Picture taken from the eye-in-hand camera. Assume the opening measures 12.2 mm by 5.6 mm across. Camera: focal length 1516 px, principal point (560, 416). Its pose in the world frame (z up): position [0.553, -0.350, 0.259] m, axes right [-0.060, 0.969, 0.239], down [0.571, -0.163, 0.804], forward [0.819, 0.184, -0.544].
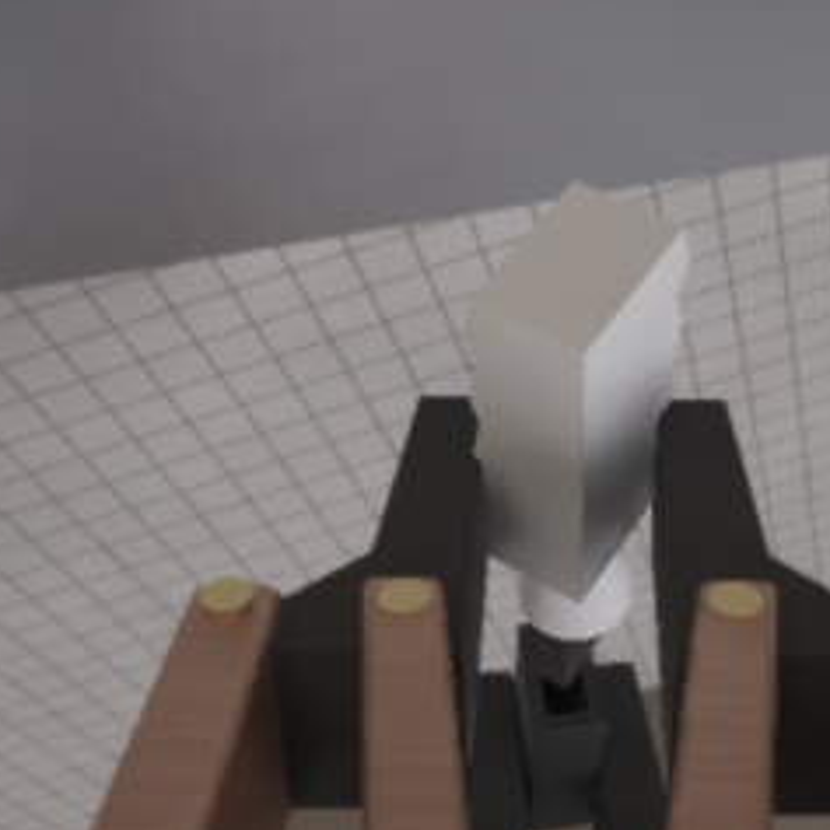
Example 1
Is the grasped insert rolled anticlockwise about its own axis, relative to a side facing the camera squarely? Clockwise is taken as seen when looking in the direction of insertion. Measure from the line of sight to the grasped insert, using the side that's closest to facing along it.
No
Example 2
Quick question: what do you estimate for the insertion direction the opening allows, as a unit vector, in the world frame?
[1.00, 0.00, 0.04]
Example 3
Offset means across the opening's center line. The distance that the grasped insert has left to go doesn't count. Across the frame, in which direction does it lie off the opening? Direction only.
right
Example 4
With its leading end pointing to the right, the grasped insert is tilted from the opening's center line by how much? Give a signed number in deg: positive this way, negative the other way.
3
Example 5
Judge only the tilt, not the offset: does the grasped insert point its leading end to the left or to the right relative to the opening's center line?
Right
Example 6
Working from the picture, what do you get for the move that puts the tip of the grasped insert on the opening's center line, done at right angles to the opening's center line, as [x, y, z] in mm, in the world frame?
[0.1, -0.8, -1.9]
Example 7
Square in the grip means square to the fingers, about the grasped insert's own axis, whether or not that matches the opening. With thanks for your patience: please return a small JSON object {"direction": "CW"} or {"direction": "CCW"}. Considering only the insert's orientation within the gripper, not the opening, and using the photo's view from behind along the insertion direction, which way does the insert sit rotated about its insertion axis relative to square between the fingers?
{"direction": "CW"}
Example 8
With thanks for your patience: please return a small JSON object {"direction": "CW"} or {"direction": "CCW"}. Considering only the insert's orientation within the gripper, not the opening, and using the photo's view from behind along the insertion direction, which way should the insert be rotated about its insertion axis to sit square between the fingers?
{"direction": "CCW"}
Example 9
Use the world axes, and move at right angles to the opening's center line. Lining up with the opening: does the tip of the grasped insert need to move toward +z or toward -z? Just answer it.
-z
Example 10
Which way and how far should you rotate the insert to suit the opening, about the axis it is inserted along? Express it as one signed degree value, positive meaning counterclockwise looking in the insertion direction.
+40°
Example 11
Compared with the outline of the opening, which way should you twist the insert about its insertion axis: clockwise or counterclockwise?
Twist it counterclockwise.
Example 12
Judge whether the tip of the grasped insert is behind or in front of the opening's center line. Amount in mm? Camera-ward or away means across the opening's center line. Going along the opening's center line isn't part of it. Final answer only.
In front, 2 mm
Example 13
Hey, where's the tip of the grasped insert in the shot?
(573, 650)
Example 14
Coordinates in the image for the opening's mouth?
(560, 672)
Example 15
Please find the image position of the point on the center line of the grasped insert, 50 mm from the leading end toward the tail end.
(577, 414)
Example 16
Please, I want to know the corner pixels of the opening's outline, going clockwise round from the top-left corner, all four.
(533, 634), (573, 630), (588, 711), (546, 716)
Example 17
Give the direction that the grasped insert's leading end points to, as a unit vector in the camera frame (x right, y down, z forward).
[0.00, 0.61, 0.80]
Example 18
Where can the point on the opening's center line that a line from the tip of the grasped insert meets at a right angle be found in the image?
(563, 638)
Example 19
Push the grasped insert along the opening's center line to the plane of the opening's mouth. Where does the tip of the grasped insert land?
(569, 684)
